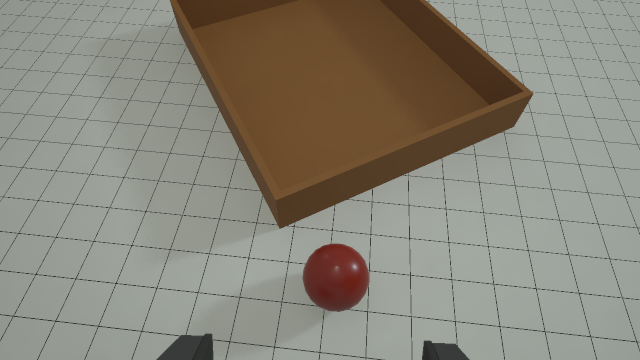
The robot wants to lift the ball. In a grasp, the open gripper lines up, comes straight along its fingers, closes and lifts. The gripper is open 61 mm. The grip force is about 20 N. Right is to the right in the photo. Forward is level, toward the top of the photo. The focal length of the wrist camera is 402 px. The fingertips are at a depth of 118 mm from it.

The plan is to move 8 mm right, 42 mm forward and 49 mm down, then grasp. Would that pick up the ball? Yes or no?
Yes

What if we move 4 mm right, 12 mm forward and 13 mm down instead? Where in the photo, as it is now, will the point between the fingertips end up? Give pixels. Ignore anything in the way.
[329, 323]

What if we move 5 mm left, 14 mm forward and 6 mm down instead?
[303, 311]

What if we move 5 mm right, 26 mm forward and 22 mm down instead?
[330, 292]

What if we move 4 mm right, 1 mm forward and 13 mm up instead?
[332, 336]

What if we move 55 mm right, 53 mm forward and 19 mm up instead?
[485, 170]

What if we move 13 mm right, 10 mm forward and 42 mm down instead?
[350, 348]

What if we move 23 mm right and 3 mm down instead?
[393, 355]
